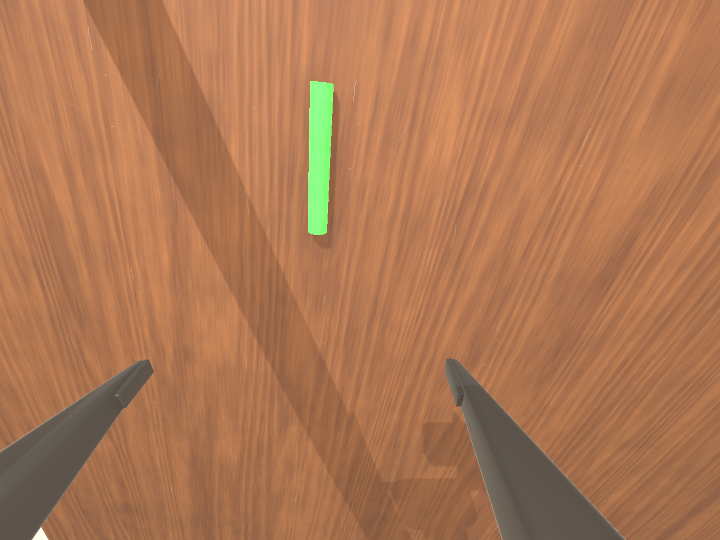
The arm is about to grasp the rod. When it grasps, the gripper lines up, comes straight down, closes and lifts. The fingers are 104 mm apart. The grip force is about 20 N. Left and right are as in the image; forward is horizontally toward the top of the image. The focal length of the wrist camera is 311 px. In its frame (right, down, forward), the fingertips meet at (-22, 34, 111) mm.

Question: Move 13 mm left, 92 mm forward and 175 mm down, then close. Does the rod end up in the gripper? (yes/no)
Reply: yes
